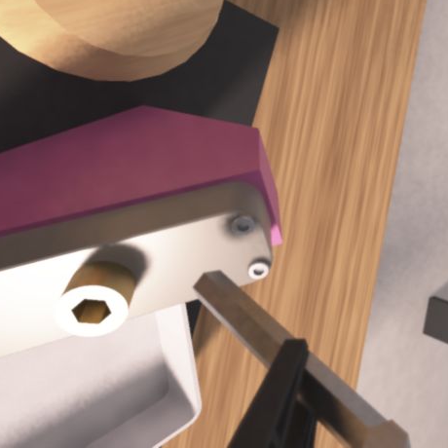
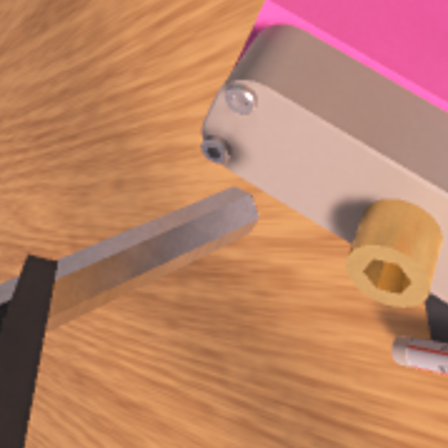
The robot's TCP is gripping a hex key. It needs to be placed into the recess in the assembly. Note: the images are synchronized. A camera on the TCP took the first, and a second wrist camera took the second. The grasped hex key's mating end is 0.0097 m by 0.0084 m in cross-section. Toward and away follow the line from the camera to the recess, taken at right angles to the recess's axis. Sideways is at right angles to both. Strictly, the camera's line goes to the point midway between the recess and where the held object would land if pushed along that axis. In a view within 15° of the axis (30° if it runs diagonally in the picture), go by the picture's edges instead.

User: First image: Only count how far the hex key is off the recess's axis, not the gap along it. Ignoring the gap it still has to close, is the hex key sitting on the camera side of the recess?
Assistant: Yes
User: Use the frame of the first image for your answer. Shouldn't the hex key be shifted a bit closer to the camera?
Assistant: No
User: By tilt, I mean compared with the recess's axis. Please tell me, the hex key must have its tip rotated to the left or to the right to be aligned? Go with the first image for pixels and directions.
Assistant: To the right.
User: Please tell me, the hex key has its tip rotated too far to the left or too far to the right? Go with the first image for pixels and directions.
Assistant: Too far to the left.
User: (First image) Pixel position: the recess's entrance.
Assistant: [91, 311]
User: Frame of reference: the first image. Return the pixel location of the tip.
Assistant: [208, 283]
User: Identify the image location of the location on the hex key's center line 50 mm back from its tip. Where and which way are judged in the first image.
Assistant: [309, 380]
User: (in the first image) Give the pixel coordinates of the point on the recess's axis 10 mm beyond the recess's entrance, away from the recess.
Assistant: [81, 336]
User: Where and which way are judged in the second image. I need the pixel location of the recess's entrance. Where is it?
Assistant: [387, 276]
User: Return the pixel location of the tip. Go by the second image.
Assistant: [244, 208]
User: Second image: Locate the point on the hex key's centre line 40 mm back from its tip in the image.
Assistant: [65, 289]
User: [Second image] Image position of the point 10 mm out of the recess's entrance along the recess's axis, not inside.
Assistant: [373, 319]
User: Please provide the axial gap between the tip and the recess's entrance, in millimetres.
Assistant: 3.5 mm
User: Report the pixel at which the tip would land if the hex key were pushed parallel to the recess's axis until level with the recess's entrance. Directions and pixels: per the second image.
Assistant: [251, 195]
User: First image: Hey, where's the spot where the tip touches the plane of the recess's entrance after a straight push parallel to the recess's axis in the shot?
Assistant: [209, 276]
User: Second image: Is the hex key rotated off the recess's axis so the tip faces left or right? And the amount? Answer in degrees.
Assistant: Right, 27°
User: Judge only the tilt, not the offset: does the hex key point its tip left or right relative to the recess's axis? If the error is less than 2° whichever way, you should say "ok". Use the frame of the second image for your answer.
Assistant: Right
